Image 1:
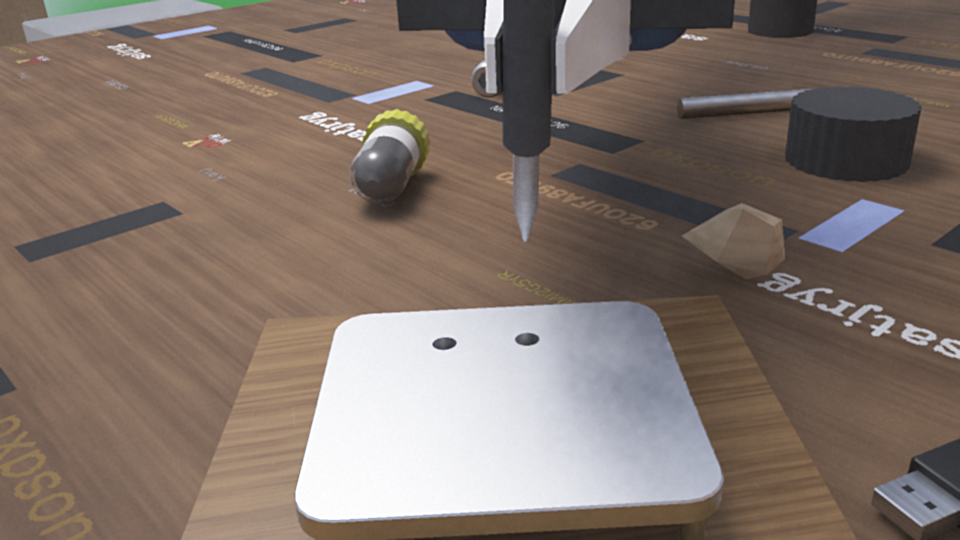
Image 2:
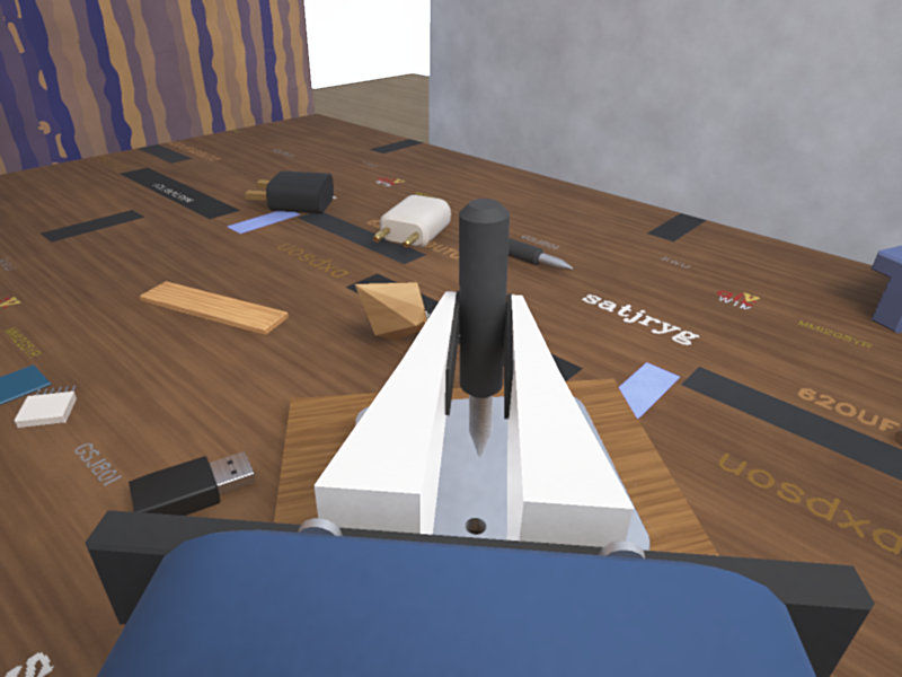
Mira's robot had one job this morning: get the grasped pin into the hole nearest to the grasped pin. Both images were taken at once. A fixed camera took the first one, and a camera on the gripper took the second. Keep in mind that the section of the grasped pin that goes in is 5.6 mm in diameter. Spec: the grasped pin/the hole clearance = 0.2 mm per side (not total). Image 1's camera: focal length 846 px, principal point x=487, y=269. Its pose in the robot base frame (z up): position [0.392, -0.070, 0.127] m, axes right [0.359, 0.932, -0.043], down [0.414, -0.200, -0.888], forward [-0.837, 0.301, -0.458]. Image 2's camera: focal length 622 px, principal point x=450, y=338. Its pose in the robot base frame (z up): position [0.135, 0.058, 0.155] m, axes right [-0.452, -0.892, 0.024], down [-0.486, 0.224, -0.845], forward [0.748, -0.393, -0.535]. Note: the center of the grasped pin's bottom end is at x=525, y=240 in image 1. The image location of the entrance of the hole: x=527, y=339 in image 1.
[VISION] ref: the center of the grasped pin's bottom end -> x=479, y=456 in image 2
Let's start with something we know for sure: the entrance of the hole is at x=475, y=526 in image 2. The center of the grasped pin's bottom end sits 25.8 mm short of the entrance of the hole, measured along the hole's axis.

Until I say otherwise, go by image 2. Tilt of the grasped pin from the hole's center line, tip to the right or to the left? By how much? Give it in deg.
2 deg right
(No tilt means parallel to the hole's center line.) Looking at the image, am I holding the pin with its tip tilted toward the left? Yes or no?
No
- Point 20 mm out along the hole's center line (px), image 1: x=525, y=263
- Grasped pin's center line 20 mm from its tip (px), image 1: x=526, y=155
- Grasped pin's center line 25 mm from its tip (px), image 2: x=481, y=375
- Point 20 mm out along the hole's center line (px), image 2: x=479, y=473
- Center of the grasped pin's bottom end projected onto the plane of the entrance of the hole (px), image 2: x=475, y=526
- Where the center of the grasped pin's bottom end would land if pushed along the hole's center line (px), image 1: x=527, y=339
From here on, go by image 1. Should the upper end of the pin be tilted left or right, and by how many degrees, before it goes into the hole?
Left, 2 degrees
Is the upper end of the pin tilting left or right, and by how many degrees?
Right, 2 degrees
